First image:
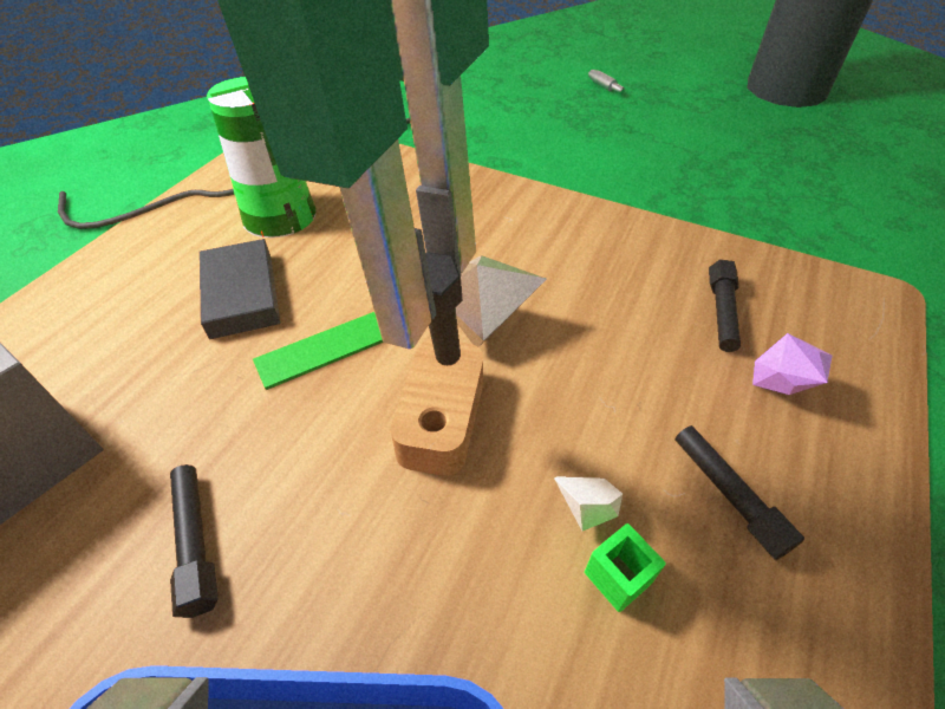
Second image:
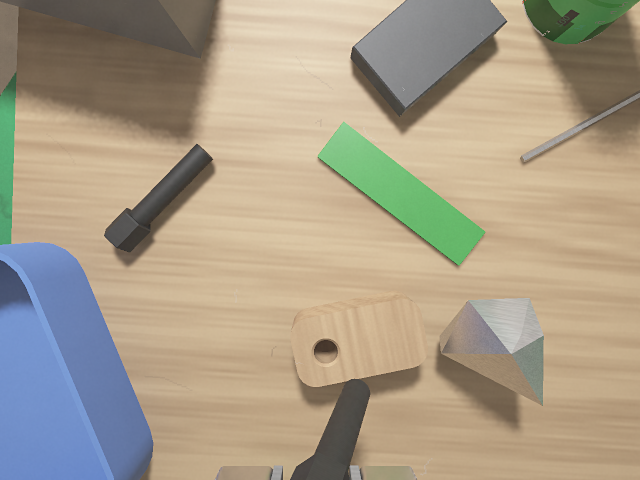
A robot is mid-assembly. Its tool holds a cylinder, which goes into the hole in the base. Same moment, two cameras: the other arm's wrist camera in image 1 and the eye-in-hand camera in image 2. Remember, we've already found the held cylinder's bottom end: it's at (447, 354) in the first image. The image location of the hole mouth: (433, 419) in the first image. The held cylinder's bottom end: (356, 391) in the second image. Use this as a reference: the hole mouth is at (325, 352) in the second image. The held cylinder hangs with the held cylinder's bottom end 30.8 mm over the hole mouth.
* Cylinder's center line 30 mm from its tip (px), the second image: (336, 448)
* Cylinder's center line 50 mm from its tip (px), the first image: (435, 283)
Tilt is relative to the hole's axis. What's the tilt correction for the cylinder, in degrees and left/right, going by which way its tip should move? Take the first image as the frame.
3° left
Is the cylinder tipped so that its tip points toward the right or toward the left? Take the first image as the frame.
Its tip points toward the right.
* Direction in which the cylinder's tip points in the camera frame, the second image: [0.27, -0.14, 0.95]
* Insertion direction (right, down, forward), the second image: [-0.01, -0.05, 1.00]
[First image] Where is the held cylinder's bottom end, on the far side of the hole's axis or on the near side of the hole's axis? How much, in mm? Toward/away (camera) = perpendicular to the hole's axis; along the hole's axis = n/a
Far side, 7.2 mm
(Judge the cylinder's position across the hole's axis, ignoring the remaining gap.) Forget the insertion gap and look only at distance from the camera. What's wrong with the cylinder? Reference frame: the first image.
Too far from the camera.
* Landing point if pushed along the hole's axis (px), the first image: (450, 403)
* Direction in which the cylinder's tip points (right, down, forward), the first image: [0.03, 0.40, 0.92]
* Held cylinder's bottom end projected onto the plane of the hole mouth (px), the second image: (349, 359)
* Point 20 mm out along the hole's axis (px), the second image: (327, 371)
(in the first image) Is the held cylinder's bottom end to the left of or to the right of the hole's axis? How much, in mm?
Right, 7.2 mm
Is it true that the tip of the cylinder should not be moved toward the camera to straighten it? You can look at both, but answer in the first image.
No
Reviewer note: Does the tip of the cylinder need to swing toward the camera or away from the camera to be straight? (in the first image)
The tip needs to swing 17° toward the camera.
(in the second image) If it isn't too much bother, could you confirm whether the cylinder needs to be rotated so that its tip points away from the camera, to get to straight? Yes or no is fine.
Yes
